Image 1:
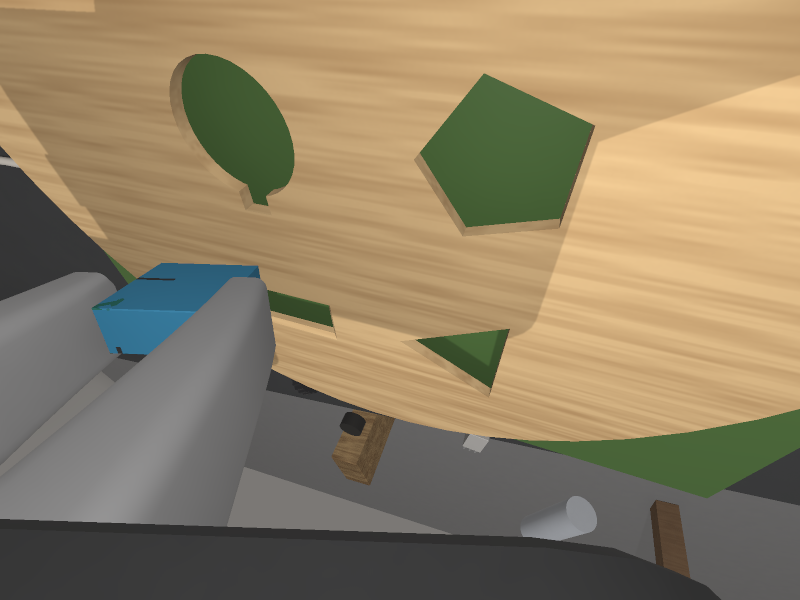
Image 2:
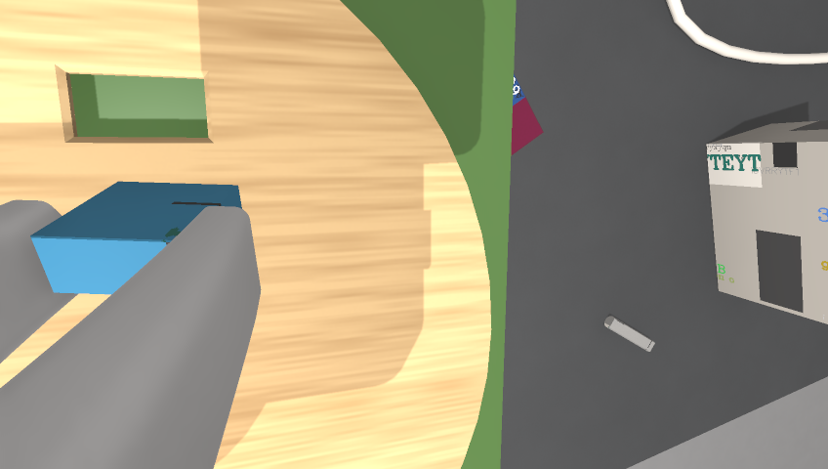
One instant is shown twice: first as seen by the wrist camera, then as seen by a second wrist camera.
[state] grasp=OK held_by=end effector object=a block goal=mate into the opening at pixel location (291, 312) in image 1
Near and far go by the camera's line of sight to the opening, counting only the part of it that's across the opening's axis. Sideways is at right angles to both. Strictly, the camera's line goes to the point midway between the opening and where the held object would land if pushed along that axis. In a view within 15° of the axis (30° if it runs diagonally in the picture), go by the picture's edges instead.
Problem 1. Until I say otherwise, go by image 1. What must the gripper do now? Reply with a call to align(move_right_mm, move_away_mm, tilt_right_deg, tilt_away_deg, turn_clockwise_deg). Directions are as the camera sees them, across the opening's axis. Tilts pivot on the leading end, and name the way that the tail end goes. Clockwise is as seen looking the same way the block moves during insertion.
align(18.8, 9.1, -2, 25, 1)
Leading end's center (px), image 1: (214, 283)
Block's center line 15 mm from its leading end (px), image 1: (179, 316)
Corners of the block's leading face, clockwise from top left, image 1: (162, 262), (258, 265), (264, 303), (173, 300)
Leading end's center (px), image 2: (184, 207)
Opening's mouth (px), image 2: (138, 105)
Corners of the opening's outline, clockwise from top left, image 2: (62, 70), (202, 76), (207, 137), (71, 136)
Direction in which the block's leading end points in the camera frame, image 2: [0.02, -0.47, 0.88]
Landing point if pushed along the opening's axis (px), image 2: (194, 201)
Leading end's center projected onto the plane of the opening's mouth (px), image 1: (244, 253)
